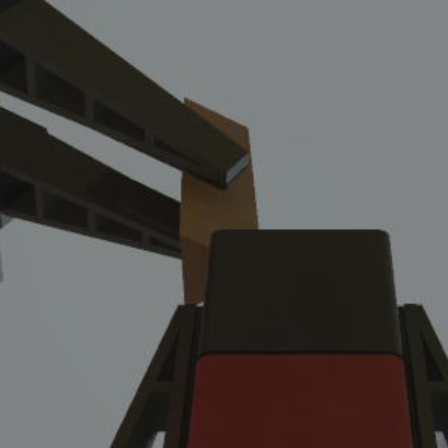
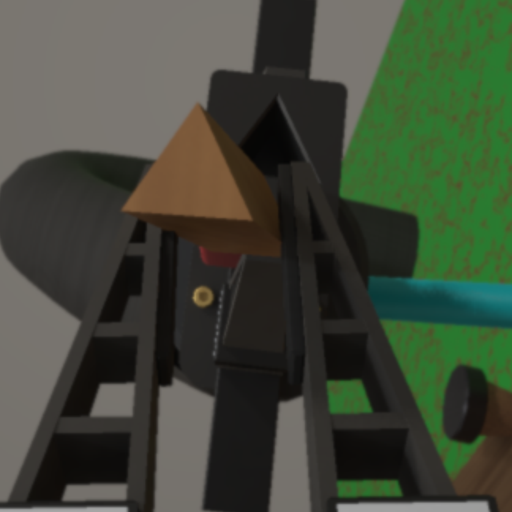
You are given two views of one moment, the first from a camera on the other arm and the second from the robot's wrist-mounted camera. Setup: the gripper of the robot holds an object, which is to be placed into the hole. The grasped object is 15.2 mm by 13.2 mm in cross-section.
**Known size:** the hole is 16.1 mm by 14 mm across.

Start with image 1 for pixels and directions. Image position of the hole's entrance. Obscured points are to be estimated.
[300, 287]

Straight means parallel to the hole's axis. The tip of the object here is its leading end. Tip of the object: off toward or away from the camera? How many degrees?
Toward, 10°

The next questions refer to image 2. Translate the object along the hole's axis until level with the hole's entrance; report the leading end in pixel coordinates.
[258, 232]

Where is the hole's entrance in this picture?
[272, 149]

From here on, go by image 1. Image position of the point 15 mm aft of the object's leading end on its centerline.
[208, 223]

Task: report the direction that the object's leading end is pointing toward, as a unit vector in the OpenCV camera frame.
[0.09, 0.51, -0.86]

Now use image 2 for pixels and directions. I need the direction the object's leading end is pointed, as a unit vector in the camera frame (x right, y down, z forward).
[0.18, 0.26, 0.95]

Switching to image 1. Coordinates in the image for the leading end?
[209, 272]

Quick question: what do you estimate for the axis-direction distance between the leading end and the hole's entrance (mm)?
4 mm

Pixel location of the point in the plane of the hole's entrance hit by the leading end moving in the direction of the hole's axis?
[207, 290]

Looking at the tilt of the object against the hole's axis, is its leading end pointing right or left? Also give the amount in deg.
right, 5 deg

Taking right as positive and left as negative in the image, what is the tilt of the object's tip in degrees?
5°

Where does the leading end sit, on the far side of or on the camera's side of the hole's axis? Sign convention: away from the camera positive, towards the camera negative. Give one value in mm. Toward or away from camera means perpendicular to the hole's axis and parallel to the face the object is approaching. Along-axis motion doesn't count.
+2

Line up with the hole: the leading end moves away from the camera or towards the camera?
towards

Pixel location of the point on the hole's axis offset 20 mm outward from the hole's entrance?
[300, 204]

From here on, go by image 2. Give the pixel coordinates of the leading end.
[259, 228]

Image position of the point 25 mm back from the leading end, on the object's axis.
[232, 208]

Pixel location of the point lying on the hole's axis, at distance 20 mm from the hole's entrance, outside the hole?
[277, 114]

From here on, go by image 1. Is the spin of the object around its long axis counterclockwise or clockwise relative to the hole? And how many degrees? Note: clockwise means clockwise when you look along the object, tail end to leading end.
counterclockwise, 1 deg

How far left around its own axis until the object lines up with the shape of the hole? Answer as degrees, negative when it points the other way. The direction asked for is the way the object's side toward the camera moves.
+1

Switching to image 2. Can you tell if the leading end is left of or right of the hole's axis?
left

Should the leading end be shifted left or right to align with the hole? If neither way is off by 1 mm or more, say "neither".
right
